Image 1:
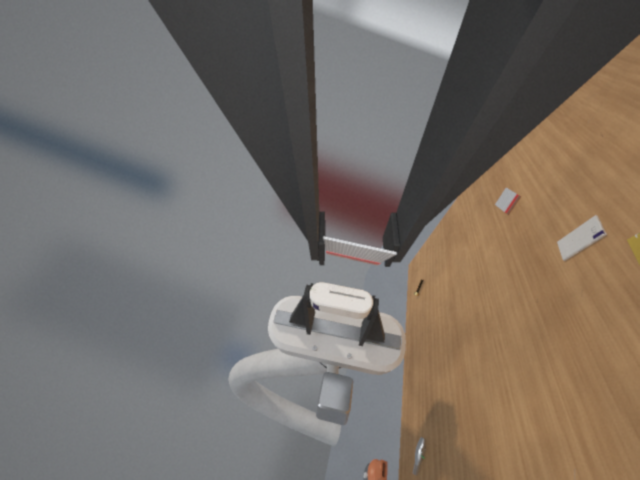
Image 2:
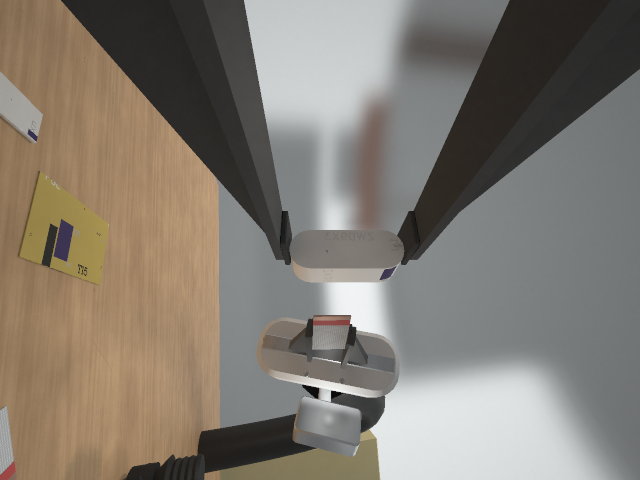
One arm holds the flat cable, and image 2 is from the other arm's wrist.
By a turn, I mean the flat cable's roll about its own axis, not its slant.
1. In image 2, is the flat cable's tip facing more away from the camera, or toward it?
Toward

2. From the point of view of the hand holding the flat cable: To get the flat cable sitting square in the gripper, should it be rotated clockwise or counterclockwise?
Counterclockwise
